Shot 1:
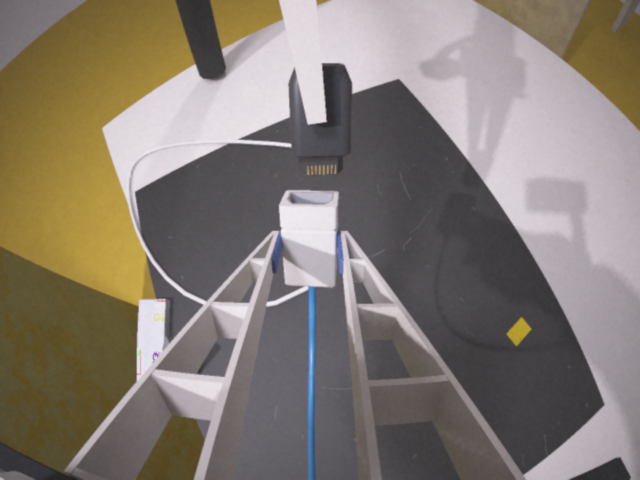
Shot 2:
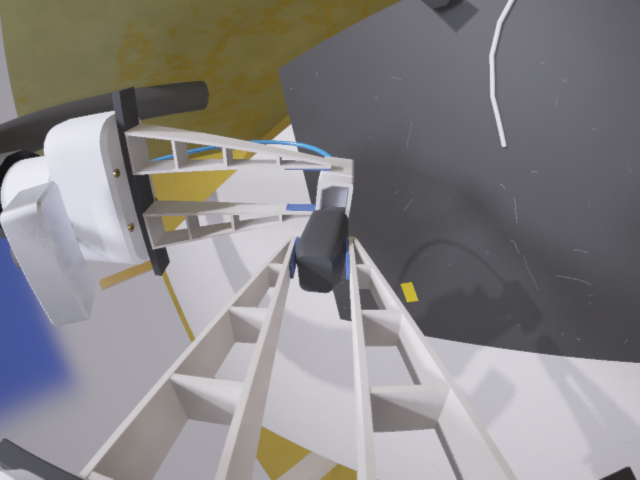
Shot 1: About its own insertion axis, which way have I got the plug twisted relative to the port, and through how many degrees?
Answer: Counterclockwise, through 8 degrees.

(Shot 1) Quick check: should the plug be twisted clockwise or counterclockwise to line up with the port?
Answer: clockwise

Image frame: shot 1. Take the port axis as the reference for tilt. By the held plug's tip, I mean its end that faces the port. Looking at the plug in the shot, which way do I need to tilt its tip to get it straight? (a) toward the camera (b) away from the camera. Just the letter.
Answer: a

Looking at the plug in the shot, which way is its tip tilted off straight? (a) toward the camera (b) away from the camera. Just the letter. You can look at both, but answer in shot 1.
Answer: b

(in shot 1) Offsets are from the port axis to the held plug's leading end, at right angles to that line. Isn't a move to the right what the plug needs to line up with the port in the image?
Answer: No

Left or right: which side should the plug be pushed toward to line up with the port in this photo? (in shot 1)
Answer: left

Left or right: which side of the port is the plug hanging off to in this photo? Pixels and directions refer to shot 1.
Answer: right
